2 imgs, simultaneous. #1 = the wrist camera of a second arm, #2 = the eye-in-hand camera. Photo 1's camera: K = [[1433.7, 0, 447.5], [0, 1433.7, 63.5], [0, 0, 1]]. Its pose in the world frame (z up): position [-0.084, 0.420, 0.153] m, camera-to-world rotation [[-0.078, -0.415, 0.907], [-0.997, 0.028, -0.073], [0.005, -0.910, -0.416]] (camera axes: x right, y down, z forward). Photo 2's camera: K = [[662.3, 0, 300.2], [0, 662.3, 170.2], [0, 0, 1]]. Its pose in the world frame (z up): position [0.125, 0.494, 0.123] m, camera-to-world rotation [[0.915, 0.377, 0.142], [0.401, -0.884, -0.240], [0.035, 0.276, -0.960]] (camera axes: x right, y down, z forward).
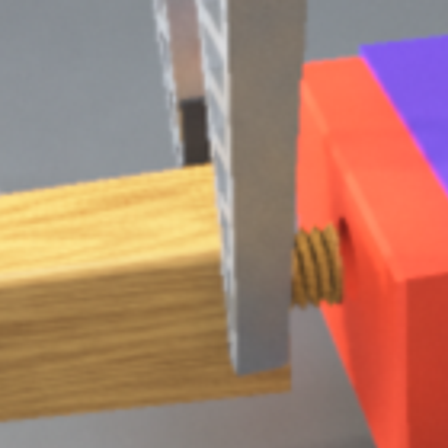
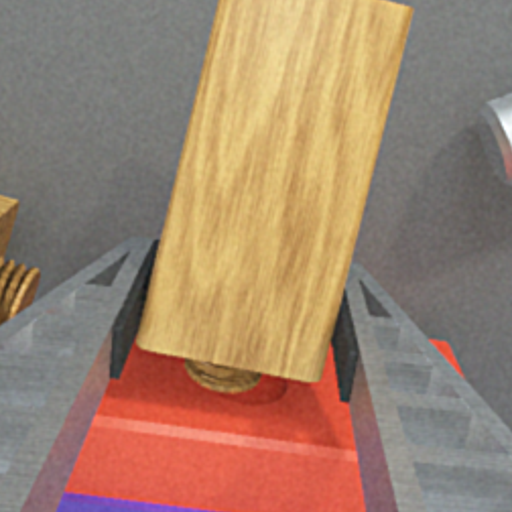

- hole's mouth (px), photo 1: (347, 258)
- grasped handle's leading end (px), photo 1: (337, 263)
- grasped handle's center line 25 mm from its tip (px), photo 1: (202, 280)
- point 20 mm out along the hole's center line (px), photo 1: (243, 275)
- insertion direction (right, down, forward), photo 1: [0.96, -0.12, 0.27]
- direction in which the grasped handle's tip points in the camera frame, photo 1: [0.97, -0.09, 0.23]
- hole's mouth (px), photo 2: (247, 379)
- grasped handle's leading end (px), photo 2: (222, 370)
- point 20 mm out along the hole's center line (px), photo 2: (264, 291)
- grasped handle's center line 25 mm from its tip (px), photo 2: (250, 256)
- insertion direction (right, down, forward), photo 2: [-0.19, 0.95, 0.27]
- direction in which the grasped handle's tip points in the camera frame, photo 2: [-0.24, 0.93, 0.26]
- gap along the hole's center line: 3.2 mm
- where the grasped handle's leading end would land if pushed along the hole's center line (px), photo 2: (220, 384)
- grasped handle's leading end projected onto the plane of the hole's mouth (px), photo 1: (354, 260)
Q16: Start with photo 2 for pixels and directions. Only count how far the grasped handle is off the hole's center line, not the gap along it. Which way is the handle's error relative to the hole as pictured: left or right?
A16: Left
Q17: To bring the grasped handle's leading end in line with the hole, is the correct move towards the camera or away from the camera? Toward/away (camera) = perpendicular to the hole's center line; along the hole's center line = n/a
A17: away
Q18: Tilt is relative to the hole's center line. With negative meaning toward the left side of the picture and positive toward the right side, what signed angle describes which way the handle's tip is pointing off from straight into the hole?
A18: -3°
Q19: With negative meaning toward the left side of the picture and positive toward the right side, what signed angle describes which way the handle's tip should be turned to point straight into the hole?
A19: +3°
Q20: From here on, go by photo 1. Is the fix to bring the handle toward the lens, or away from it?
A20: Away from the lens, 6.1 mm.
